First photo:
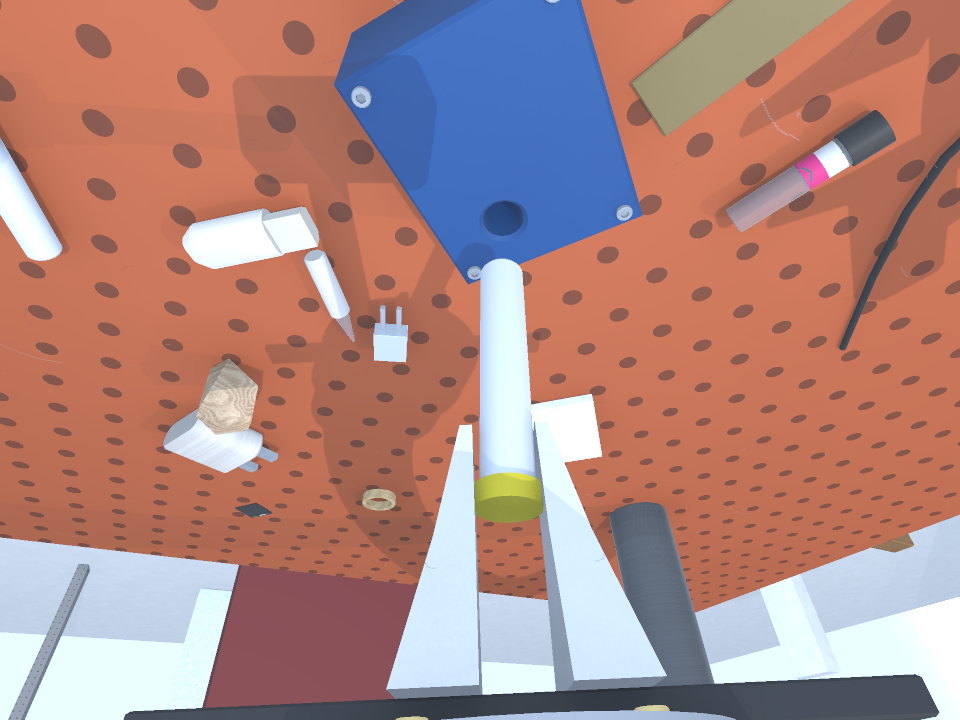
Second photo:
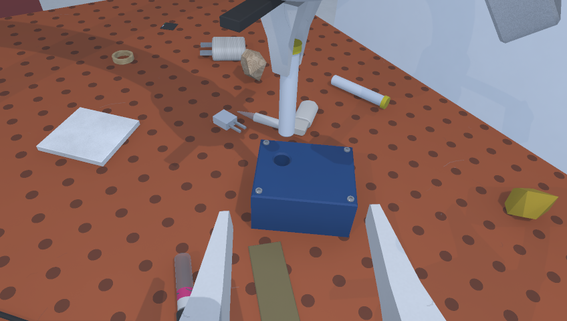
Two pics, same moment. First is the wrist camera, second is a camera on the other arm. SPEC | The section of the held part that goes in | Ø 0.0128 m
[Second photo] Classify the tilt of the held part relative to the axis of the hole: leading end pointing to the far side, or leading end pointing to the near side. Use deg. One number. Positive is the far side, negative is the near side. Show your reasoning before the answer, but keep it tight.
Leading end at [286, 132]
30 mm back along its center line: [287, 100]
If it were straight, that would be at [288, 101]
The difference has a component of 1.4 px to the far side
At about 0.79 px/mm, that's 1.4 / 0.79 = 1.8 mm
Its back end leans asin(1.8 / 30) = 3° that way, so its leading end points to the near side
=> -3
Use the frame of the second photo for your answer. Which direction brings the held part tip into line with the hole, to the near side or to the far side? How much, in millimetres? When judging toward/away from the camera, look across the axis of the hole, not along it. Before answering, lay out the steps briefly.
The second photo: leading end at [286, 132], hole at [282, 159]
The first photo: leading end at [501, 272], hole at [503, 221]
Let g be the gap along the axis, d the offset away from the second photo's camera, and s the offset to the right in the second photo
s ≈ 1.9 mm
In the second photo it looks 21.3 mm out along the axis: 0.72 g + 0.69 d = 21.3
In the first photo it looks -2.4 mm across the axis (right is positive): -0.94 d - 0.33 s = -2.4
Solving: g = 27.8 mm, d = 1.9 mm
=> 1.9 mm to the near side
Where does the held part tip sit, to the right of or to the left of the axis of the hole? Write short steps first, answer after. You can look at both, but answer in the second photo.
Leading end at [286, 132], hole at [282, 159]
Gap along the axis ≈ 27.8 mm
Pushed straight in, it lands at [284, 157]
Its miss has a component of 2.3 px right
Scale that way ≈ 1.18 px/mm
Offset = 2.3 / 1.18 = 1.9 mm
=> Right
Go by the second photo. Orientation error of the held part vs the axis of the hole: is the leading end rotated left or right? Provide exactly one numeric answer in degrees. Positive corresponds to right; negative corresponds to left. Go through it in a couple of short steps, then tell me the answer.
Leading end at [286, 132]
30 mm back along its center line: [287, 100]
If it were straight, that would be at [288, 101]
The difference has a component of 1.0 px left
At about 1.35 px/mm, that's 1.0 / 1.35 = 0.7 mm
Its back end leans asin(0.7 / 30) = 1° that way, so its leading end points right
=> 1
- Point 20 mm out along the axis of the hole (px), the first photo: [507, 258]
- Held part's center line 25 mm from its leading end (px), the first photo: [503, 335]
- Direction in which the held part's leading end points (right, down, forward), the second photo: [-0.03, 0.76, 0.65]
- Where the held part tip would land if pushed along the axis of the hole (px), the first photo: [496, 219]
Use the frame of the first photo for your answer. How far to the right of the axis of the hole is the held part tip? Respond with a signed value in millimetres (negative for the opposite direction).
-2.4
